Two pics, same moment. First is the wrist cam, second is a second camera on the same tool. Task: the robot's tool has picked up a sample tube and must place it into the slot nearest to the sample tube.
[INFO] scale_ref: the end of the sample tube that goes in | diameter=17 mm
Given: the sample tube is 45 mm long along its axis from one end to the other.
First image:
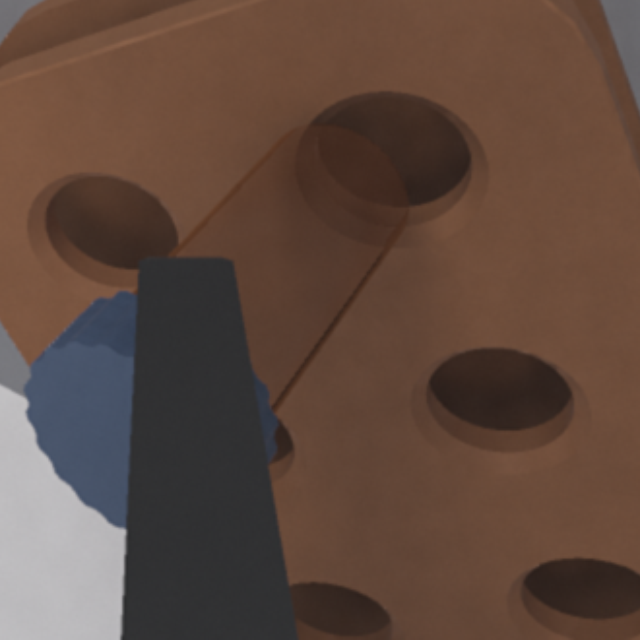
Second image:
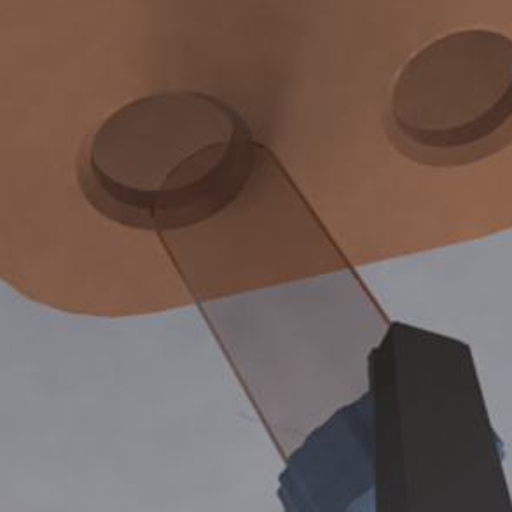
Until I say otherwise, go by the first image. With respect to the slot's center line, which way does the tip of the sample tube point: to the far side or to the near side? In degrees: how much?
far side, 1°
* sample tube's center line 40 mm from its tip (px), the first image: (156, 409)
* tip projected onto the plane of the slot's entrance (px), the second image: (208, 169)
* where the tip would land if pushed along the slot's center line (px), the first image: (343, 166)
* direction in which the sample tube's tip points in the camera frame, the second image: [-0.47, -0.65, 0.60]
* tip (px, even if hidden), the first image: (339, 186)
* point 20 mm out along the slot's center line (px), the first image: (373, 286)
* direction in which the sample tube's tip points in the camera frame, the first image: [0.53, -0.42, 0.73]
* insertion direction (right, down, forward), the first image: [0.26, -0.50, 0.82]
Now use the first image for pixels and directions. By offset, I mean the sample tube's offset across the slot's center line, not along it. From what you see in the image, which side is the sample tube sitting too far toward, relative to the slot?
The left
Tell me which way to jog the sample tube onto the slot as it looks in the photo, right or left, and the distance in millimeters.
Right, 5 millimeters
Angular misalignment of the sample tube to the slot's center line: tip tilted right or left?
right
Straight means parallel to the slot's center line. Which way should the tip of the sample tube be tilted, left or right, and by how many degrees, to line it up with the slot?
Left, 17 degrees
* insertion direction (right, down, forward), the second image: [-0.22, -0.62, 0.76]
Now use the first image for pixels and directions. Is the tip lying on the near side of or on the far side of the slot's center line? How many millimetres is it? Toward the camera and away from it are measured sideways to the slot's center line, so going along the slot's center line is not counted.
0 mm
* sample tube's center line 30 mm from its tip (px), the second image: (334, 383)
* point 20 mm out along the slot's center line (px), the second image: (190, 278)
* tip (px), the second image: (213, 189)
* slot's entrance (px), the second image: (166, 163)
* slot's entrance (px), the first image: (389, 172)
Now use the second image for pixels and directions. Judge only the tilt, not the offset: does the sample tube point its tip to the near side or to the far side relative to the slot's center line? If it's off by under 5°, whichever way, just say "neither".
near side
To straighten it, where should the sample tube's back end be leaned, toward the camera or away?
It should be leaned toward the camera.
